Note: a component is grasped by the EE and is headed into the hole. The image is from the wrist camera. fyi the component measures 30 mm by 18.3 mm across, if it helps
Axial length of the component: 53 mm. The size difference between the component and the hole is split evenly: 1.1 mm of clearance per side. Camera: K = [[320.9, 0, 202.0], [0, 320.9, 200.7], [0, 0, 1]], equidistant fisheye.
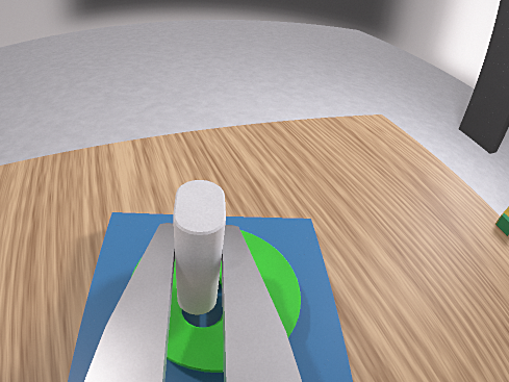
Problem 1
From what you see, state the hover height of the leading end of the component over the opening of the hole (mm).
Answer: 7.8 mm
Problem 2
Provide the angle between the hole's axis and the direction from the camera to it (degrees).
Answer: 31°
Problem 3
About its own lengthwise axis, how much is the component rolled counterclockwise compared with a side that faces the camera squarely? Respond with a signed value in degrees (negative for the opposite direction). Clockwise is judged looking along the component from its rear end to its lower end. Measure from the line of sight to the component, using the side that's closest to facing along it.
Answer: 0
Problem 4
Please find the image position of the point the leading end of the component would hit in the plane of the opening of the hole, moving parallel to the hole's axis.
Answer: x=197, y=296
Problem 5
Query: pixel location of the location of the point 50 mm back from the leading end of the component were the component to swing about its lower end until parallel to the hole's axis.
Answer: x=199, y=212
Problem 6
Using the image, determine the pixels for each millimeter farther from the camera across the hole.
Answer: 1.7
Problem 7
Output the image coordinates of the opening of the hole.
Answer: x=202, y=297
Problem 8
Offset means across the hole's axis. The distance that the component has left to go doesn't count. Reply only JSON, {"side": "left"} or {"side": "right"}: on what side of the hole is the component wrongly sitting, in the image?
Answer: {"side": "left"}
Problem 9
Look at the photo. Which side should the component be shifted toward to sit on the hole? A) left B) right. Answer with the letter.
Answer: B
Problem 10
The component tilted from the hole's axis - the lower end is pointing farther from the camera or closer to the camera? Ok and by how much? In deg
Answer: closer, 2°
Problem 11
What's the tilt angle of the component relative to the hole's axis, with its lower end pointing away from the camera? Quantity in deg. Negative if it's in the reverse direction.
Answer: -2
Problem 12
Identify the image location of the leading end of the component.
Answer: x=197, y=288
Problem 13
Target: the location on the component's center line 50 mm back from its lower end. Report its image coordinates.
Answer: x=199, y=210
